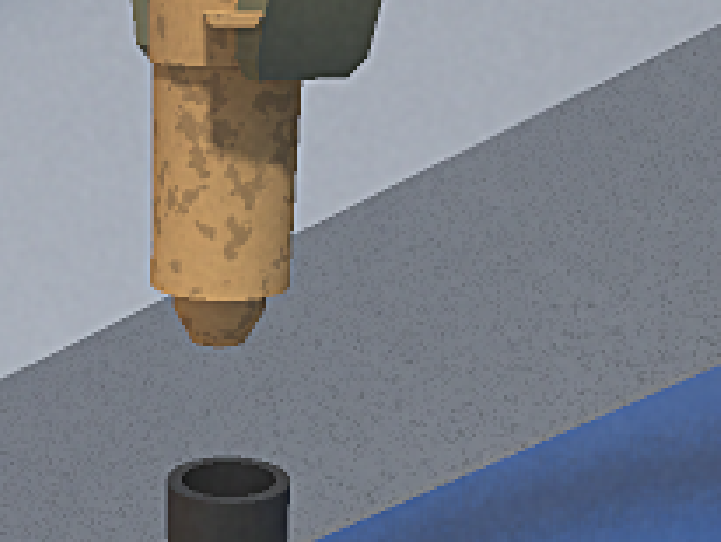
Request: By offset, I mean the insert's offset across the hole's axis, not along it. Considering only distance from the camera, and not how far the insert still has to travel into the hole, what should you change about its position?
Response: Move it closer to the camera
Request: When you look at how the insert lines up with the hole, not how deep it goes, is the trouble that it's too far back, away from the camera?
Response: Yes
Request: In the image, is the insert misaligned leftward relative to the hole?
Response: Yes
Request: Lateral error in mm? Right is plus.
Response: -1.3 mm
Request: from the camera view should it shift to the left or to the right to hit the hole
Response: to the right
